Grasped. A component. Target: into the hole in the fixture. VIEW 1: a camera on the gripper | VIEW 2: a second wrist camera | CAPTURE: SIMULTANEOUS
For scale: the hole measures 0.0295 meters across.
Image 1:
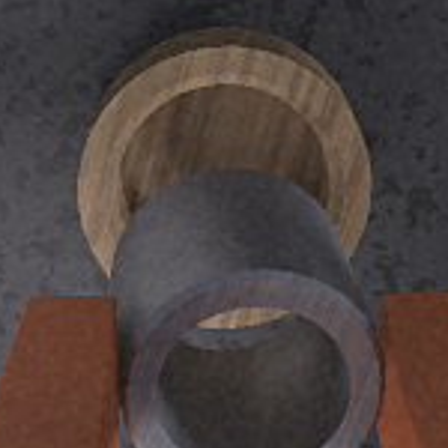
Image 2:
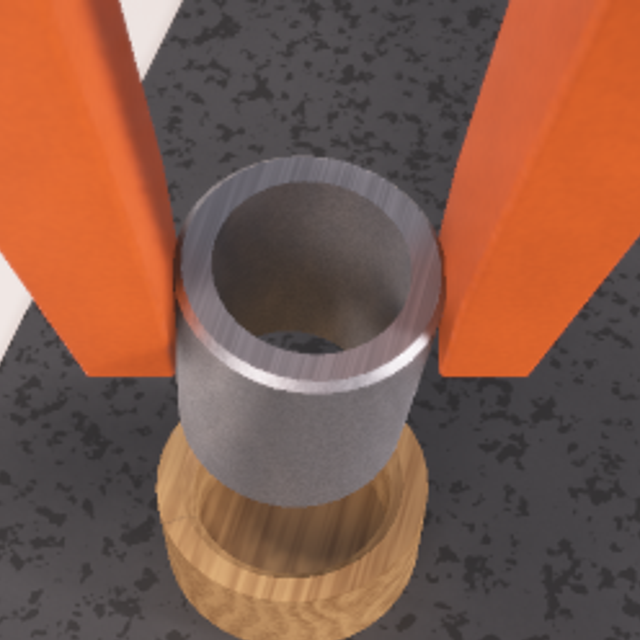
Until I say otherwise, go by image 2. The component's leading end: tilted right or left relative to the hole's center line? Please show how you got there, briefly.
Leading end at (292, 403)
20 mm back along its center line: (304, 315)
If it were straight, that would be at (290, 295)
The difference has a component of 13.7 px right
At about 8.94 px/mm, that's 13.7 / 8.94 = 1.5 mm
Its rear end leans asin(1.5 / 20) = 4° that way, so its leading end points left
So: left

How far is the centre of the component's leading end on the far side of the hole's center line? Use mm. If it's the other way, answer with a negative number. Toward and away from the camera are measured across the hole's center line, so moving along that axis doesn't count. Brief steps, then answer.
Image 2: leading end at (292, 403), hole at (292, 480)
Image 1: leading end at (226, 276), hole at (222, 192)
Let g be the gap along the axis, d the offset away from image 2's camera, and s the offset to the right in image 2
s ≈ 0.1 mm
In image 2 it looks 9.8 mm out along the axis: 0.54 g + 0.84 d = 9.8
In image 1 it looks 10.5 mm out along the axis: 0.26 g - 0.96 d + 0.06 s = 10.5
Solving: g = 24.7 mm, d = -4.2 mm
So: -4.2

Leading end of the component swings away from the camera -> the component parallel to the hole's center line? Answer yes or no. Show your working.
Leading end at (292, 403)
20 mm back along its center line: (304, 315)
If it were straight, that would be at (290, 295)
The difference has a component of 18.4 px toward the camera
At about 7.02 px/mm, that's 18.4 / 7.02 = 2.6 mm
Its rear end leans asin(2.6 / 20) = 7° that way, so its leading end points away from the camera
So: no
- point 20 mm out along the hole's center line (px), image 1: (225, 233)
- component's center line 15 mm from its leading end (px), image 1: (239, 332)
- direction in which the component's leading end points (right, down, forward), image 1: [0.04, -0.48, 0.88]
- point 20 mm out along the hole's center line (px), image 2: (291, 398)
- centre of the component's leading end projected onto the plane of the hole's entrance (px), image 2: (293, 504)
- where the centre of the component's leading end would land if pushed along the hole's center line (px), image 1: (223, 221)

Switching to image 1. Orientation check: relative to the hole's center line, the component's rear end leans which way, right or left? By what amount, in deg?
4° right
